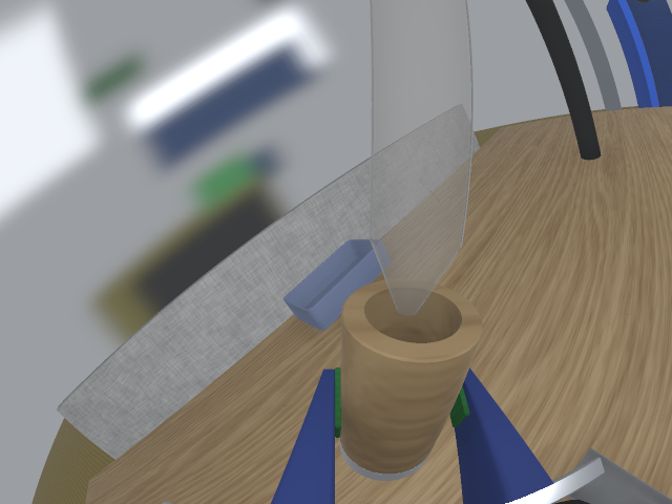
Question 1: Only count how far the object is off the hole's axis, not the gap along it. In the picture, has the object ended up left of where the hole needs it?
Yes
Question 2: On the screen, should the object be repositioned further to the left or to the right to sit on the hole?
It should be repositioned further to the right.
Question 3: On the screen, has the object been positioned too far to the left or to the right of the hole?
It has been positioned too far to the left.
